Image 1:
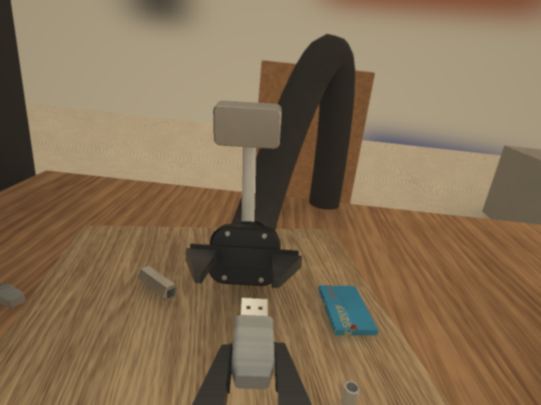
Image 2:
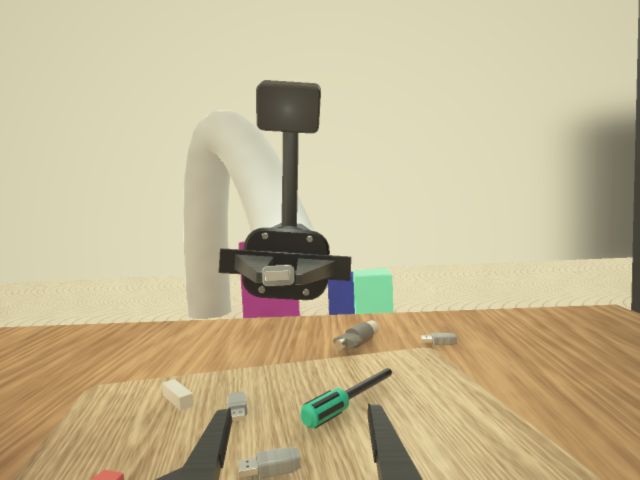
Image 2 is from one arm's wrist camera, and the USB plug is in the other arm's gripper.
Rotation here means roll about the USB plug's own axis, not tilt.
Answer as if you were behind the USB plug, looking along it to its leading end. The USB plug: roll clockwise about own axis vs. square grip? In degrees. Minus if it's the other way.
7
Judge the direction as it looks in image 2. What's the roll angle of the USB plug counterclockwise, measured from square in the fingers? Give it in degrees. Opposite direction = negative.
7
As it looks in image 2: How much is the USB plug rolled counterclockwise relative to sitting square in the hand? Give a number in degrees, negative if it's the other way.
7
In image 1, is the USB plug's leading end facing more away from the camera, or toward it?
Away
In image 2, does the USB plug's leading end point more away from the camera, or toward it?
Toward
